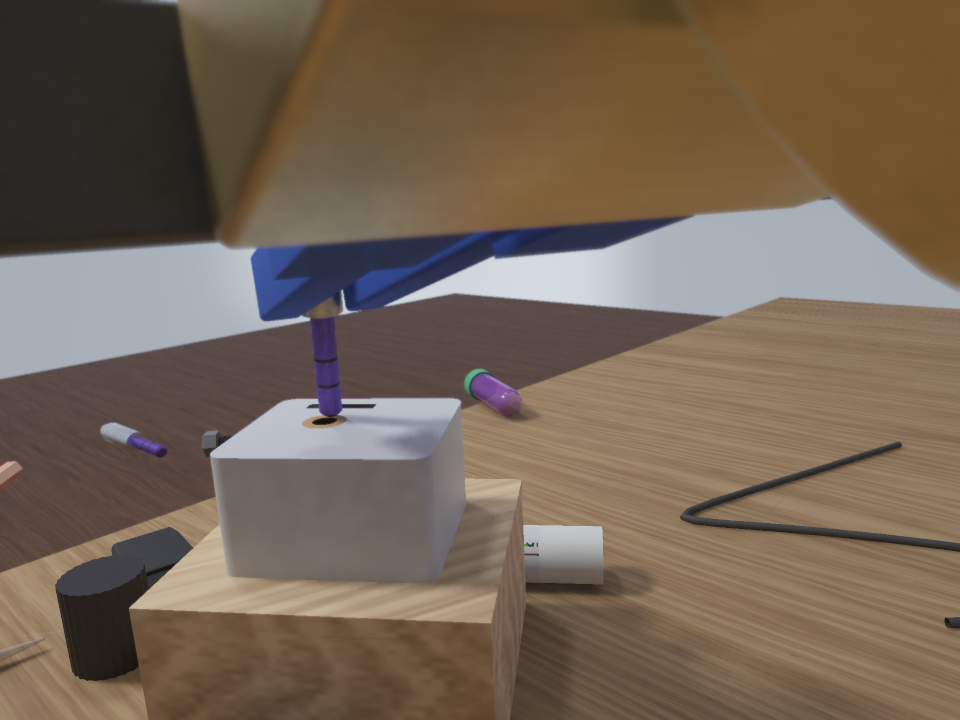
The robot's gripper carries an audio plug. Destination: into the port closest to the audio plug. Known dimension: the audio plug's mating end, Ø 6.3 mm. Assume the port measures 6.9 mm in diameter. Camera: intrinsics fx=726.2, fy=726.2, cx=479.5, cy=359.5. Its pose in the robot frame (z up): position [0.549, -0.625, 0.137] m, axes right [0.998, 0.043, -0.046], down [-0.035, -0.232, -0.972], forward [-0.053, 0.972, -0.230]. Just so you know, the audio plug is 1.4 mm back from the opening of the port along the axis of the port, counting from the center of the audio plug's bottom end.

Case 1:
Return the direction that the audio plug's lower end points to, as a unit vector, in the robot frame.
[-0.05, 0.17, -0.98]
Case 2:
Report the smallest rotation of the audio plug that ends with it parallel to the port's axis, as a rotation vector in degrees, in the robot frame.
[-10, -3, 0]
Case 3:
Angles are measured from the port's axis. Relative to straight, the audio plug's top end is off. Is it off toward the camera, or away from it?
toward
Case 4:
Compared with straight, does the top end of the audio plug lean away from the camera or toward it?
toward
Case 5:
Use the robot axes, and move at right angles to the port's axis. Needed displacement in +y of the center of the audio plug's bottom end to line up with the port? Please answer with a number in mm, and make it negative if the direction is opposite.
-3.0
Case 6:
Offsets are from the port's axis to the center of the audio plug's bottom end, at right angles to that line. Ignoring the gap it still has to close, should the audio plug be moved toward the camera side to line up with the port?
Yes
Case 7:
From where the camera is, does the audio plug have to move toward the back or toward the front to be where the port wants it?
front
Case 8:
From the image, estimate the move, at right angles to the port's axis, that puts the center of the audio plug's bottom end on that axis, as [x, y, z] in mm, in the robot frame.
[-1.2, -3.0, 0.0]
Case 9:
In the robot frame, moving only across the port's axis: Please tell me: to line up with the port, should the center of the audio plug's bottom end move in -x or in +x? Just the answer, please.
-x
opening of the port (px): (324, 421)
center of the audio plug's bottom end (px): (331, 413)
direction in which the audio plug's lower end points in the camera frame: [0.00, 0.92, 0.39]
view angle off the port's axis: 73 degrees
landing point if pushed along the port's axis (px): (331, 417)
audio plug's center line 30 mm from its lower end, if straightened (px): (320, 306)
